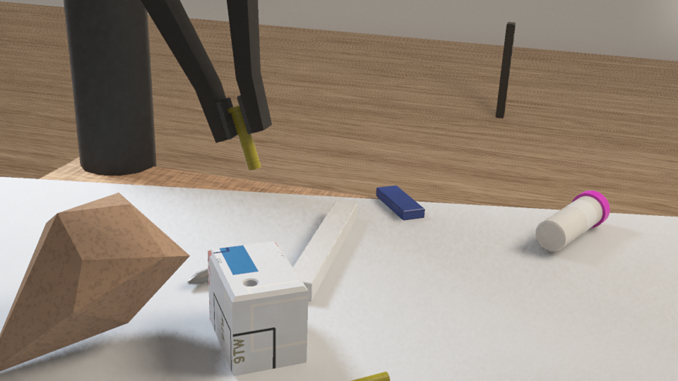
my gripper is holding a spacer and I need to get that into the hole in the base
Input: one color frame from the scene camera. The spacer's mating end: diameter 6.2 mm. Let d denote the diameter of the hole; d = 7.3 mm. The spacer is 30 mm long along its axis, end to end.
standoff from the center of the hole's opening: 62.0 mm
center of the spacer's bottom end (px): [254, 168]
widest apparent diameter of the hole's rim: 14 px
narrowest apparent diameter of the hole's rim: 7 px
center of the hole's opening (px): [250, 282]

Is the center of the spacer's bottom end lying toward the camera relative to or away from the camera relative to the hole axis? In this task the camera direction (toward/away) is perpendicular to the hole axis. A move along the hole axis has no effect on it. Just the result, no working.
toward
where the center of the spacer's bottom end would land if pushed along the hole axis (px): [255, 285]
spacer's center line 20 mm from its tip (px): [242, 127]
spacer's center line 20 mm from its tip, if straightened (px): [254, 127]

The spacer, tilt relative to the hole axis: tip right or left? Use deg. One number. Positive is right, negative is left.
16

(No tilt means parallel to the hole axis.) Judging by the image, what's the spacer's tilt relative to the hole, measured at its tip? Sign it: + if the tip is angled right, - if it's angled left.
16°
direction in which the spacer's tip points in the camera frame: [0.27, 0.95, 0.19]

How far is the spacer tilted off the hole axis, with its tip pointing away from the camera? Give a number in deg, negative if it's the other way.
-13
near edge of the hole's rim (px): [250, 285]
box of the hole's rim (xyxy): [243, 278, 257, 285]
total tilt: 21 deg
